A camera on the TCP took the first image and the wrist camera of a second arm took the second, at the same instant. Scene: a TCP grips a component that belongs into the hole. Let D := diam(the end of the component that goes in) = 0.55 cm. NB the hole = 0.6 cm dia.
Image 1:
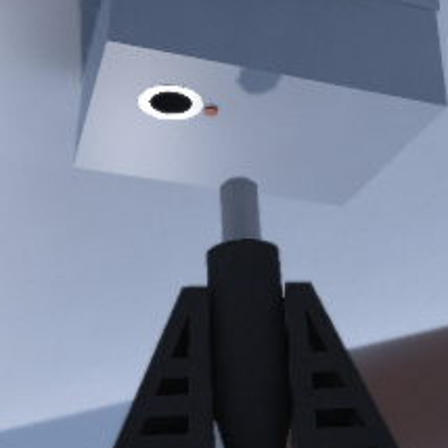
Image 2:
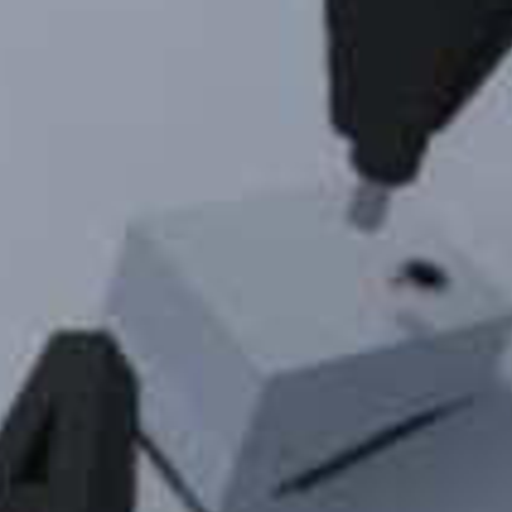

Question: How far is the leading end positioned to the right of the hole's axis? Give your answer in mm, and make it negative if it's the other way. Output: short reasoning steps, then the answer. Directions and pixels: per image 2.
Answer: Leading end at (362, 223), hole at (424, 275)
Gap along the axis ≈ 8.1 mm
Pushed straight in, it lands at (345, 266)
Its miss has a component of 77.1 px to the left
Scale that way ≈ 6.75 px/mm
Offset = 77.1 / 6.75 = 11.4 mm
=> -11.4
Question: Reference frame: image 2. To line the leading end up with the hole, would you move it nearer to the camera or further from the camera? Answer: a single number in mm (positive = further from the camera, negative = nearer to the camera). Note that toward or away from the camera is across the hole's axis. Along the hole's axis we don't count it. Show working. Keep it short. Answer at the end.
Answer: Image 2: leading end at (362, 223), hole at (424, 275)
Image 1: leading end at (238, 182), hole at (170, 102)
Let g be the gap along the axis, d the offset away from image 2's camera, and s the offset to the right in image 2
s ≈ -11.4 mm
In image 2 it looks 3.5 mm out along the axis: 0.84 g + 0.55 d + 0.02 s = 3.5
In image 1 it looks 10.3 mm across the axis (right is positive): -0.88 d - 0.47 s = 10.3
Solving: g = 8.1 mm, d = -5.6 mm
=> 5.6
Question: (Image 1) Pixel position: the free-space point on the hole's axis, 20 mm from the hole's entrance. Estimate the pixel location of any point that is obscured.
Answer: (163, 235)
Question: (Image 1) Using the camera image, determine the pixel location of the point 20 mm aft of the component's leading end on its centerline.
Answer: (246, 315)
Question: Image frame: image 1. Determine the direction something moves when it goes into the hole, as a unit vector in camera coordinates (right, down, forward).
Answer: [0.00, -0.90, 0.43]
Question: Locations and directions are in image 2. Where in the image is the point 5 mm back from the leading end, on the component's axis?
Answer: (371, 196)
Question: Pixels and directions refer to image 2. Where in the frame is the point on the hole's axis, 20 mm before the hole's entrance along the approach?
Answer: (469, 168)
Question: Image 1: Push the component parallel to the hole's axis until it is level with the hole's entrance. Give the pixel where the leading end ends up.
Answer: (238, 134)
